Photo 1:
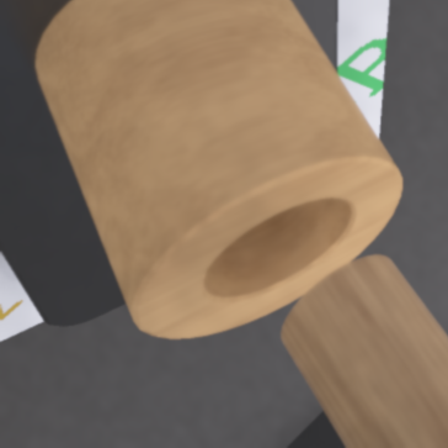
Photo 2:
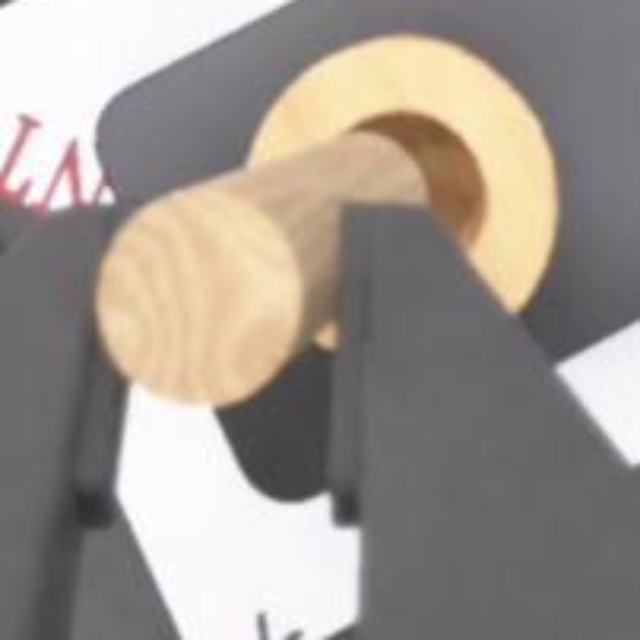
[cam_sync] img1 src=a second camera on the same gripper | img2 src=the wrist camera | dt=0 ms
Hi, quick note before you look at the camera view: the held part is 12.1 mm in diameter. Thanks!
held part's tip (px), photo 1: [340, 301]
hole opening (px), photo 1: [283, 250]
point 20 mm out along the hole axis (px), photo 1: [369, 415]
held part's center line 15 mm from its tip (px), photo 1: [420, 420]
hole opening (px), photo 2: [400, 200]
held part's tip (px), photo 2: [358, 205]
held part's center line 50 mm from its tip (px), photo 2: [220, 285]
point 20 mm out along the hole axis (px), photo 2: [396, 223]
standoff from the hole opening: 9.4 mm
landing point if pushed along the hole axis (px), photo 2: [362, 195]
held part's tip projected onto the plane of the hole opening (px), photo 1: [301, 228]
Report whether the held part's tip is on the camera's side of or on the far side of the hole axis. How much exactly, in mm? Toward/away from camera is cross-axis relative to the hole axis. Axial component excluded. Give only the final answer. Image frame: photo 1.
camera's side, 2.5 mm
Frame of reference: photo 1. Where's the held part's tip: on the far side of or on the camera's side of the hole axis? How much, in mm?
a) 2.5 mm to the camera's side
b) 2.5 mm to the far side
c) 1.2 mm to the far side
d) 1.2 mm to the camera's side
a
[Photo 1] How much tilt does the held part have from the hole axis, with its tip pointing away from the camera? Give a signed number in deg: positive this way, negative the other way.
6
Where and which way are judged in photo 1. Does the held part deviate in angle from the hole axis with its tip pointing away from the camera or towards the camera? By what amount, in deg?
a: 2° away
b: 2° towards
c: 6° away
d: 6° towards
c
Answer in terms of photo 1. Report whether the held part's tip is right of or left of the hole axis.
right
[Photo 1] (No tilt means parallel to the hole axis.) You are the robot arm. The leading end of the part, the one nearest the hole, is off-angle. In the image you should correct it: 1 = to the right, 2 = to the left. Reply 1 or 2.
1
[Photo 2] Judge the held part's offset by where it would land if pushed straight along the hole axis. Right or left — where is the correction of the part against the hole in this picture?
Right
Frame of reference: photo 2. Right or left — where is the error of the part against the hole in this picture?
Left
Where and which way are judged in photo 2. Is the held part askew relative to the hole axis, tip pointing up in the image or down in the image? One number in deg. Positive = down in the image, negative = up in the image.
0
